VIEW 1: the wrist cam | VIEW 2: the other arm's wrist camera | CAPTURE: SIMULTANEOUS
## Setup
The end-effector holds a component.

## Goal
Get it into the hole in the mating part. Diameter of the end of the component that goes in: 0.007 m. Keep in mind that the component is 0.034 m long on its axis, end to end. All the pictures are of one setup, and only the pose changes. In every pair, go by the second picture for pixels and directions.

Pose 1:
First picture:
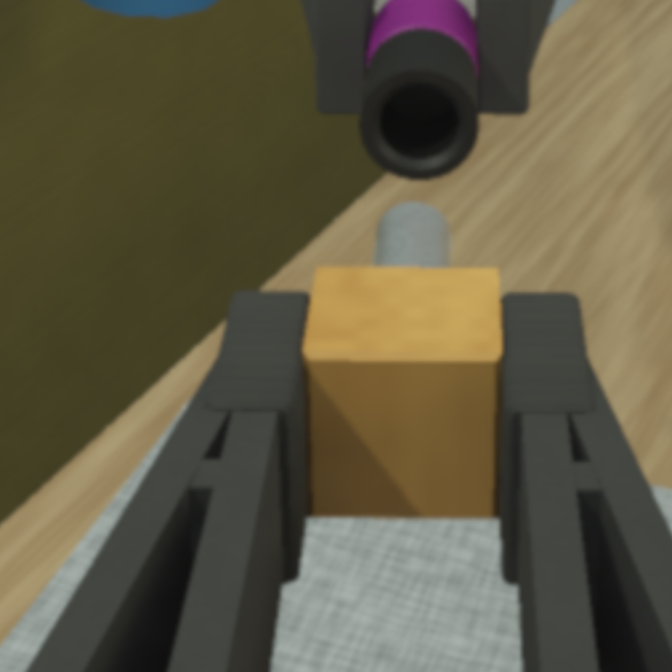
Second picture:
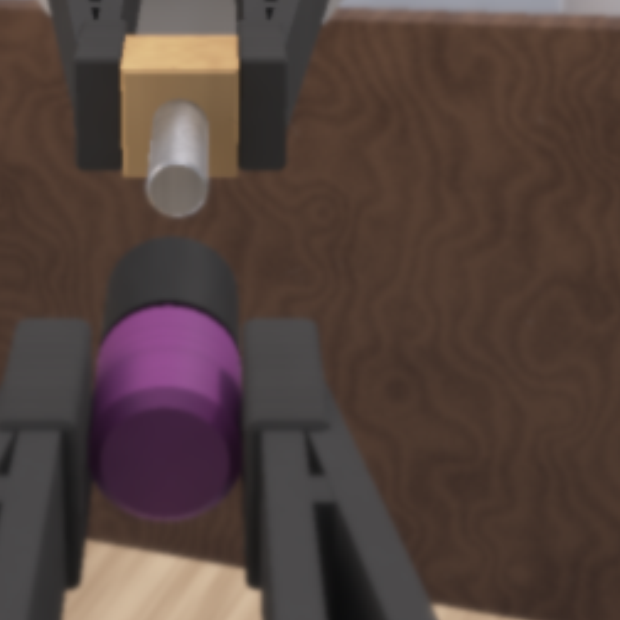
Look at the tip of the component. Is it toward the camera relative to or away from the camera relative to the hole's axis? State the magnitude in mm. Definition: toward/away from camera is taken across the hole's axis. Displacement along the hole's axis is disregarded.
0.0 mm
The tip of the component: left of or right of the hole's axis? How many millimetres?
0.0 mm
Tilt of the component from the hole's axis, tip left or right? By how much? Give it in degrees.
0°
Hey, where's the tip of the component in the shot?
(177, 189)
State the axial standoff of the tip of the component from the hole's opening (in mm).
25.6 mm

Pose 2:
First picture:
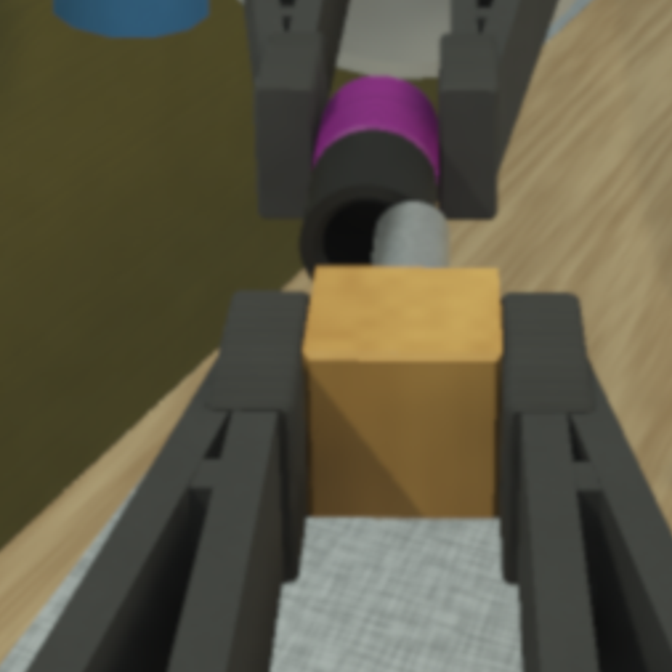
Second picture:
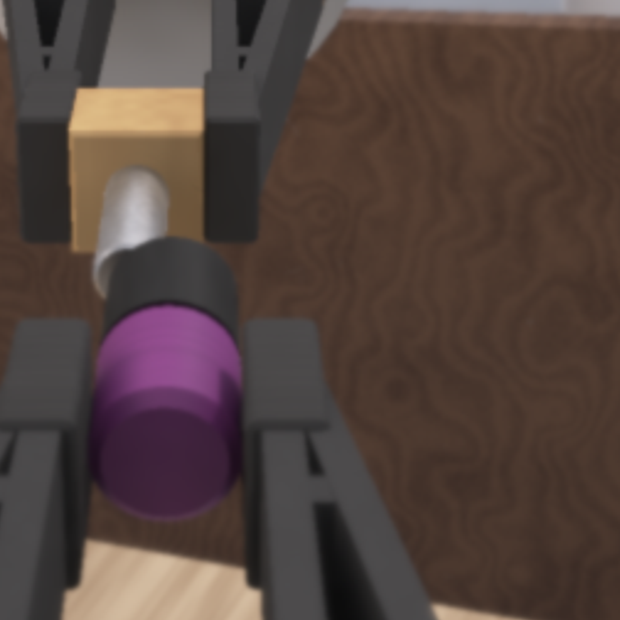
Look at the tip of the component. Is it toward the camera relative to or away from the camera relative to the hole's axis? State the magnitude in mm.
Toward, 1.4 mm
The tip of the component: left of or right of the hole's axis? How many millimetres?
Left, 4.4 mm
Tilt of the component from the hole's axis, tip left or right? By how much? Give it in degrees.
0°
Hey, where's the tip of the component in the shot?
(128, 277)
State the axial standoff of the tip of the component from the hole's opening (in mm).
0.6 mm

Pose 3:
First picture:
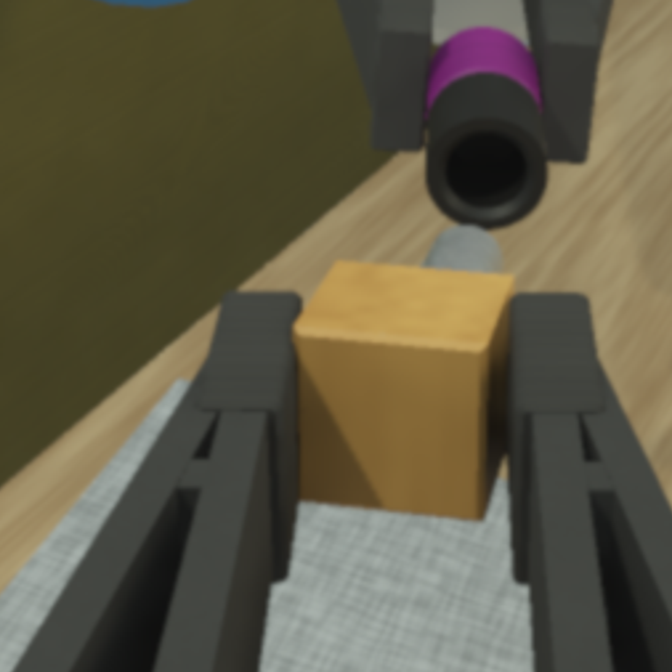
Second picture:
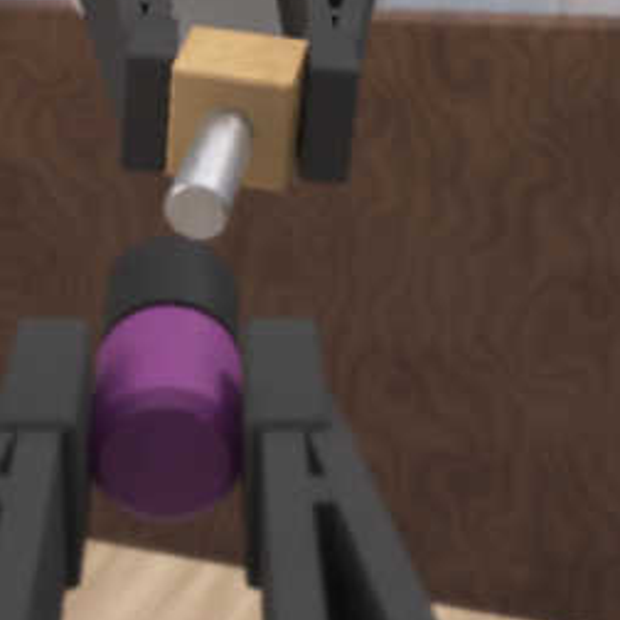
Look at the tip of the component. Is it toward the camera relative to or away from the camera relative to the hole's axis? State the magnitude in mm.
Toward, 0.2 mm
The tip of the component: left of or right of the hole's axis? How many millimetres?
Right, 2.1 mm
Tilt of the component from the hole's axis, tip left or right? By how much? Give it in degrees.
Left, 11°
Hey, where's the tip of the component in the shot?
(195, 212)
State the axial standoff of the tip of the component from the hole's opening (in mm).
19.2 mm

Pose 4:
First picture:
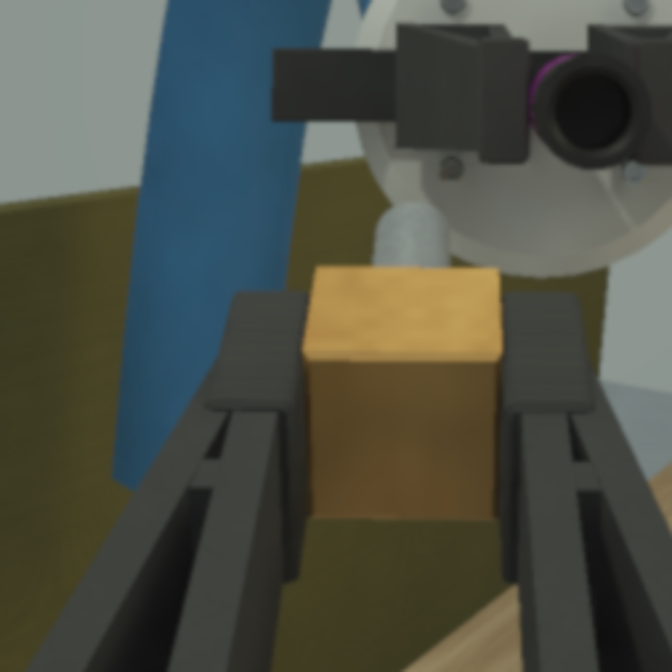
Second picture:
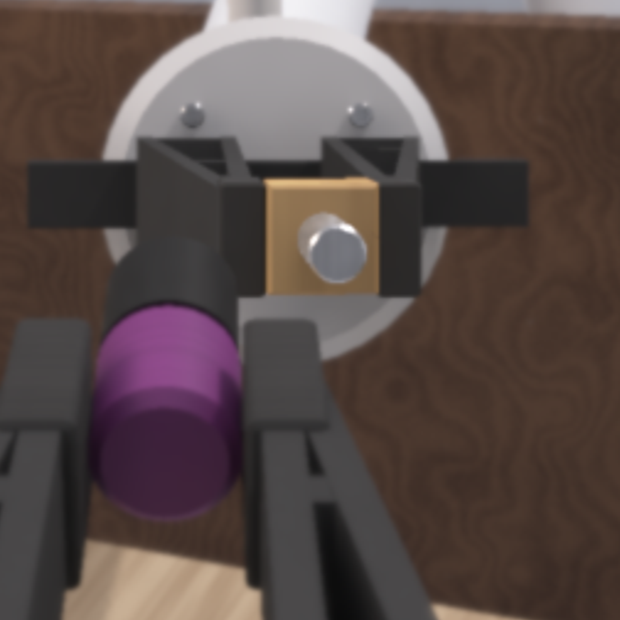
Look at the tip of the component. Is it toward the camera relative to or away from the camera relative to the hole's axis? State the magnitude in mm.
Away, 11.9 mm
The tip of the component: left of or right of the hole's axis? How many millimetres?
Right, 18.0 mm
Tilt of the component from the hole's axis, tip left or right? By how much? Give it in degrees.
Right, 2°
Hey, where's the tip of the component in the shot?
(337, 254)
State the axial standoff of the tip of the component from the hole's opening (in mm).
30.4 mm
